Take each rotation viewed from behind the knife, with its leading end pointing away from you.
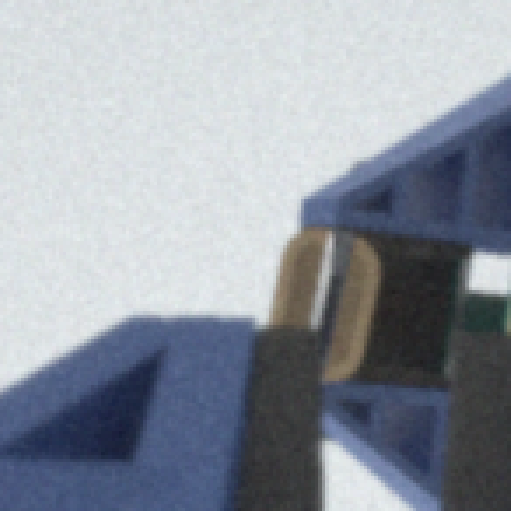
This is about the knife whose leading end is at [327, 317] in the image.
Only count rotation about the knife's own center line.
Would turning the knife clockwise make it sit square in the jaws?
Yes
